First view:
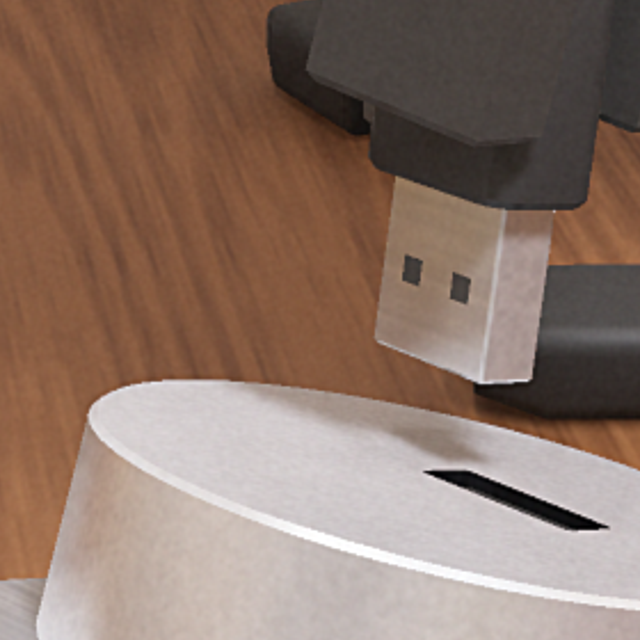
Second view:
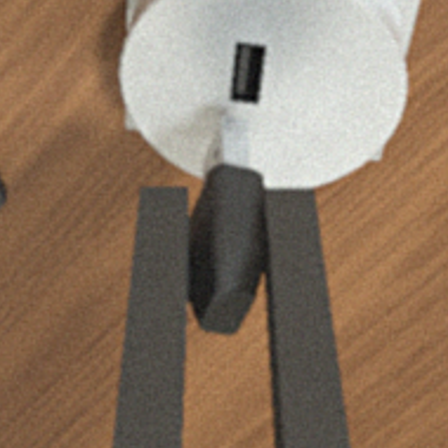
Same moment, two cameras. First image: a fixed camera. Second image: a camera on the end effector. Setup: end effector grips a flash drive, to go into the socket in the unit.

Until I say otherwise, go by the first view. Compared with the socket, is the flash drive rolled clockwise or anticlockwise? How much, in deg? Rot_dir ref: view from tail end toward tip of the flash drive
Clockwise, 13°

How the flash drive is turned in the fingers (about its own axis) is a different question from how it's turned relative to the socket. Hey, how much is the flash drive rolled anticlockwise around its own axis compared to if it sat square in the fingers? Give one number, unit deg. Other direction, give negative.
-17

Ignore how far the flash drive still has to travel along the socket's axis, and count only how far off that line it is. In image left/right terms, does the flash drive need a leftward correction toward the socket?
No

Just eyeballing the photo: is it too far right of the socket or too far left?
It's too far left.

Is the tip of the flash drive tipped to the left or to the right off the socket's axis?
Right

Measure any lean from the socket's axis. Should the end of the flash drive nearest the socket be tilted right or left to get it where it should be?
left

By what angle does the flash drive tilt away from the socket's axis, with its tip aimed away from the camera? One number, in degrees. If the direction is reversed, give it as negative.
3

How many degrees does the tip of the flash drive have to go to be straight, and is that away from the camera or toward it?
3°, toward the camera

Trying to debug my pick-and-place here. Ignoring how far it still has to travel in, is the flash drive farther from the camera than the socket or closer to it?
Farther

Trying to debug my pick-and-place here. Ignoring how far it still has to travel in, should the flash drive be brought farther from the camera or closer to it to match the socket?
Closer
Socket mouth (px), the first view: [516, 499]
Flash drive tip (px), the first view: [451, 361]
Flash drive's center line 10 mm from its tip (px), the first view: [471, 216]
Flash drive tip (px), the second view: [225, 141]
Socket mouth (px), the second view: [247, 74]
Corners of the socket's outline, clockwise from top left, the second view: [235, 41], [267, 45], [259, 105], [228, 101]
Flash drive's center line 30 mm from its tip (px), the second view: [226, 294]
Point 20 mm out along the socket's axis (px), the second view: [237, 156]
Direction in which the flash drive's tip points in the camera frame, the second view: [0.02, -0.64, 0.77]
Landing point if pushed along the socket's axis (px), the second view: [228, 116]
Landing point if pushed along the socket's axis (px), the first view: [427, 454]
